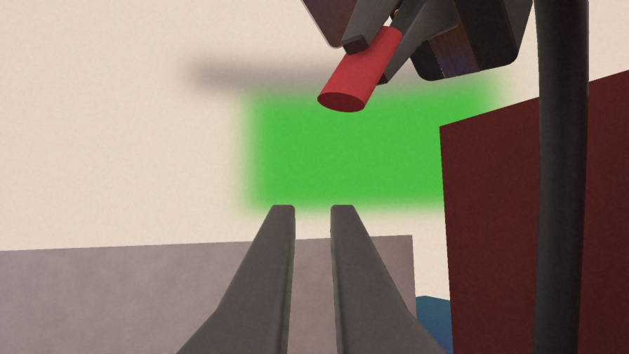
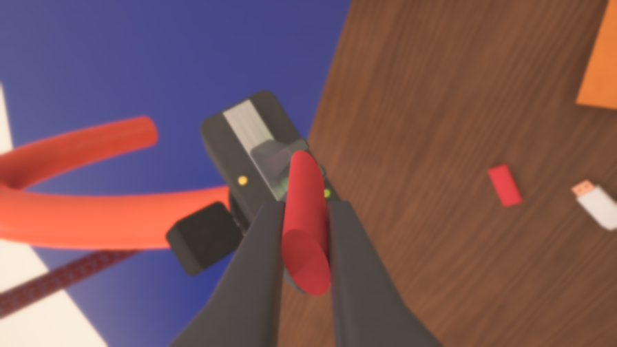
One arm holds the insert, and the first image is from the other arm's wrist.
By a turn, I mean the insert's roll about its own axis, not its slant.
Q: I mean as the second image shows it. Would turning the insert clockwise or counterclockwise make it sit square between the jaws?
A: Clockwise
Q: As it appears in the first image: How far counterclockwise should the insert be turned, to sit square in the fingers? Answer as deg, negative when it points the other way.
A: 18.9
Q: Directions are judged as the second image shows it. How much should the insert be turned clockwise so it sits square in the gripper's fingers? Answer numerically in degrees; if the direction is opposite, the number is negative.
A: 18.9
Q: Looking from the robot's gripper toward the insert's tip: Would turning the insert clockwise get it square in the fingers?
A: Yes
